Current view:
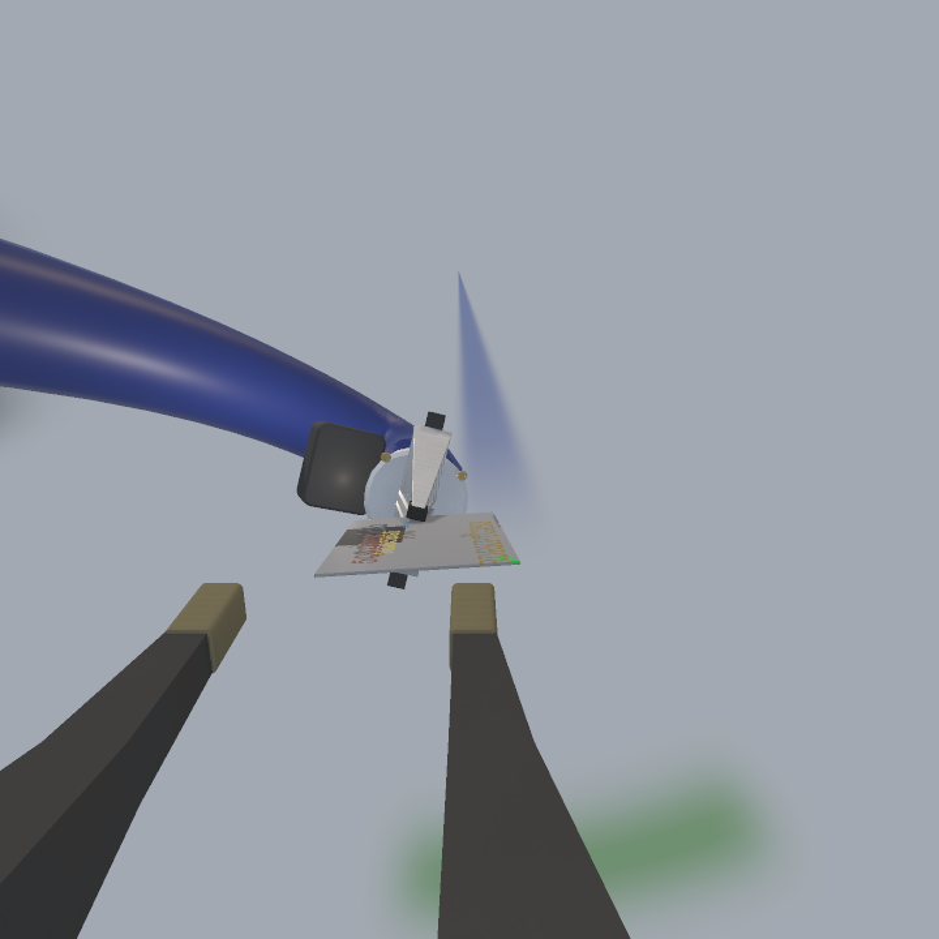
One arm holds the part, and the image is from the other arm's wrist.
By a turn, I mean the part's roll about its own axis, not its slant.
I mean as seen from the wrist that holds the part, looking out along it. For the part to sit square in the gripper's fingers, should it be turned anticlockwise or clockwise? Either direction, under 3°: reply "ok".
anticlockwise
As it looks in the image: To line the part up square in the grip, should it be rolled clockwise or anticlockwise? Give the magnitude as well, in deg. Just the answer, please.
17° clockwise
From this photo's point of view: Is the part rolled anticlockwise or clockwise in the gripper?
anticlockwise
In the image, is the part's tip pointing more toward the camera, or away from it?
toward
